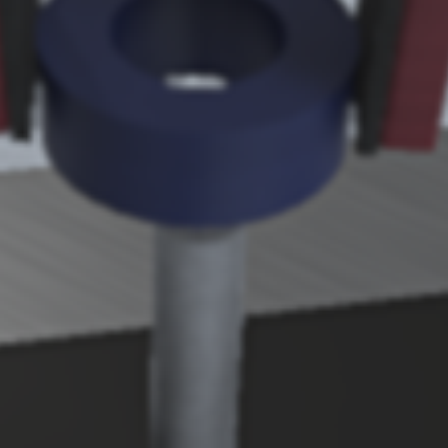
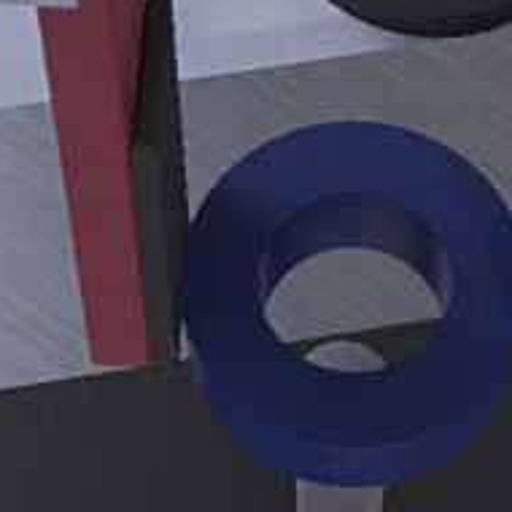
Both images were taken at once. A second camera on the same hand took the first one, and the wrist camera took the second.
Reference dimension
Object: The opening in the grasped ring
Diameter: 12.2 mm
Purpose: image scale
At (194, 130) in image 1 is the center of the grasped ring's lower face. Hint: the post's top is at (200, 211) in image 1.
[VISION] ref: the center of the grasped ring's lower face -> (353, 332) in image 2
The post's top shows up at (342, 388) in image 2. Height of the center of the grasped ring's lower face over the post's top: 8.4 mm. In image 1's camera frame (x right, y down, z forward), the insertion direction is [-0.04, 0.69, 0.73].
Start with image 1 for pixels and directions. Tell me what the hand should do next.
It's lined up and straight, so guide it straight on.
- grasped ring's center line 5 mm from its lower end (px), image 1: (196, 72)
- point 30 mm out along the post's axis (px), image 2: (346, 198)
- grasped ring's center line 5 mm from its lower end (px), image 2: (354, 302)
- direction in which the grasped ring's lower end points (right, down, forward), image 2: [-0.04, 0.23, 0.97]
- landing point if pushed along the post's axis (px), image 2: (351, 377)
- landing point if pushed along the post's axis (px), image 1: (191, 218)
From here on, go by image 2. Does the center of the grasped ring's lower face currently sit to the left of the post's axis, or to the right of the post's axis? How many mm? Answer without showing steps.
right, 1 mm
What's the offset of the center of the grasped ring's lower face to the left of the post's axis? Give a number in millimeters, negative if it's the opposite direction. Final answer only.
-1
